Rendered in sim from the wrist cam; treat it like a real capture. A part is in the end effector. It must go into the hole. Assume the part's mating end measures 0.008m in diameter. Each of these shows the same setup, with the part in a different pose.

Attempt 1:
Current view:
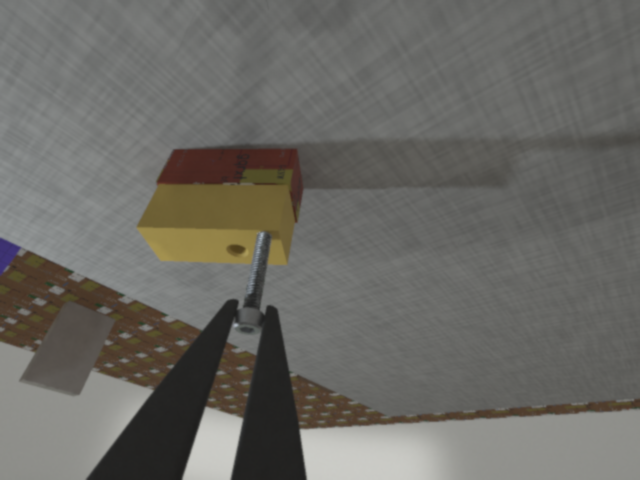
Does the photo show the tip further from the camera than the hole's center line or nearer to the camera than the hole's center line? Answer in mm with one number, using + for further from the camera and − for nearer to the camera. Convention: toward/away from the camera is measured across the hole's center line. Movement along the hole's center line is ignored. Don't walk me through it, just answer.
-20
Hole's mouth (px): [237, 250]
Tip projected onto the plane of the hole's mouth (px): [264, 235]

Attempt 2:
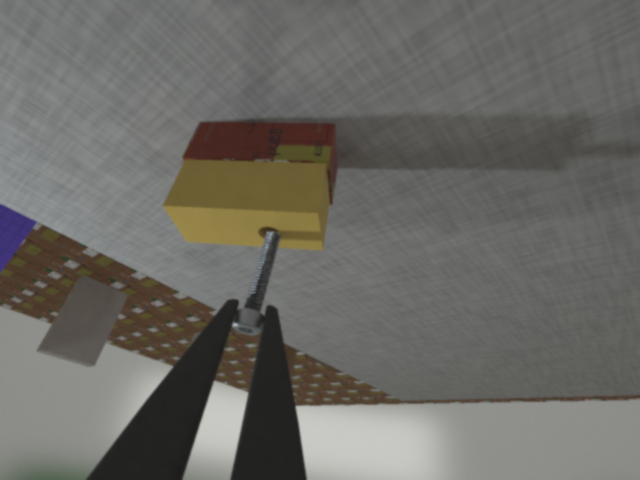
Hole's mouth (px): [270, 233]
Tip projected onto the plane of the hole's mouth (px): [273, 234]
